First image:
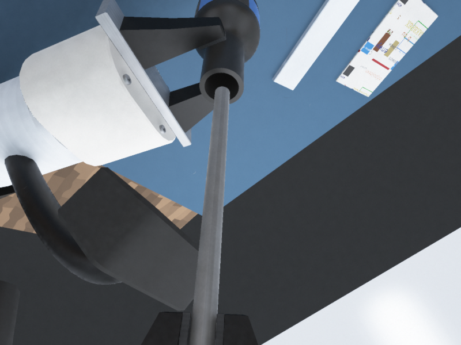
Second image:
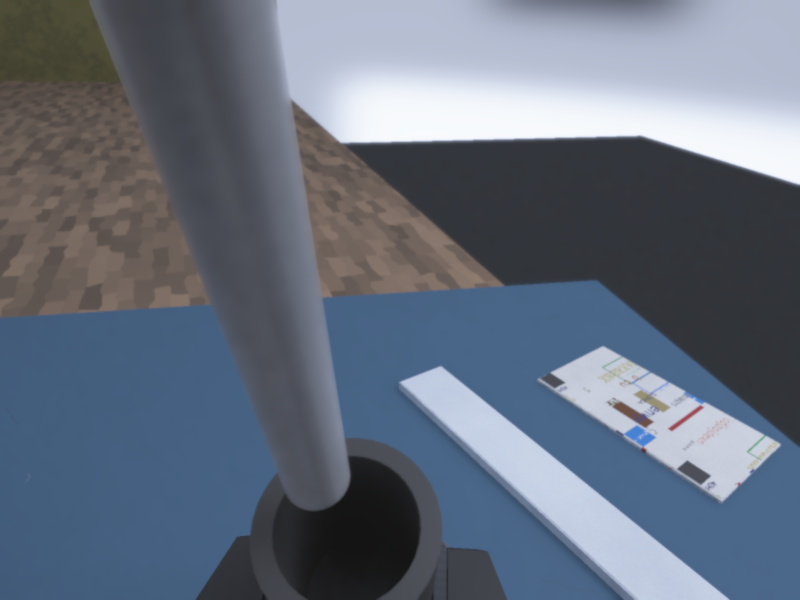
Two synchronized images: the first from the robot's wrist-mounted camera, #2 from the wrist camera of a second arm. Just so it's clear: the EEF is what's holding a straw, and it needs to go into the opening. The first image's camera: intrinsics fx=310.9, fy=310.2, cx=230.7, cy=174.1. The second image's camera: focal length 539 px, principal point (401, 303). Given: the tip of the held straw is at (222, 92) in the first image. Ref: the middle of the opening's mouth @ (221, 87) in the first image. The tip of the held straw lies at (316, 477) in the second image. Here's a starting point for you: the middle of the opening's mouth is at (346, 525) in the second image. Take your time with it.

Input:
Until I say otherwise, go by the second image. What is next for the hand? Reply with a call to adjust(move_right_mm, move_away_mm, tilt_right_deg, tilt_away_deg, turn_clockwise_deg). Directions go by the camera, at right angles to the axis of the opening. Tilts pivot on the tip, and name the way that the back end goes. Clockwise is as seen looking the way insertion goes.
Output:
adjust(1.8, -2.7, 0, 0, 0)
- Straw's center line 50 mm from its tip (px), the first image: (215, 181)
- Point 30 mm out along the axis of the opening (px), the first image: (217, 132)
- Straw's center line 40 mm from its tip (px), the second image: (217, 113)
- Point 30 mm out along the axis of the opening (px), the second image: (315, 372)
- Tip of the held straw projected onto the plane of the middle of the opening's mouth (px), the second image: (325, 507)
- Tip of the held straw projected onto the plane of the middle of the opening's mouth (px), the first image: (223, 81)
